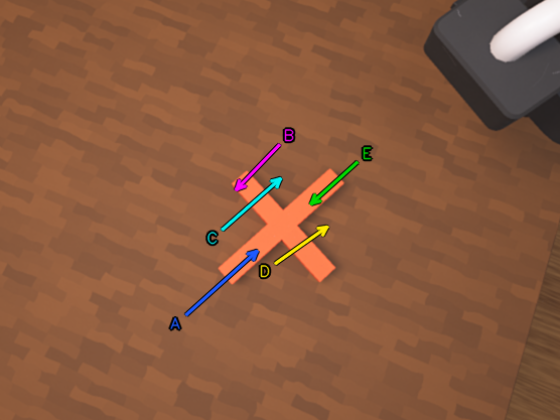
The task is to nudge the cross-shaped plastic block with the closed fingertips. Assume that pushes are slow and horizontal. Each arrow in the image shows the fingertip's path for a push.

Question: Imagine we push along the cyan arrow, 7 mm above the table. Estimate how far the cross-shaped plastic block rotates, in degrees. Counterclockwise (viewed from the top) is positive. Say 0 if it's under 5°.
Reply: -32
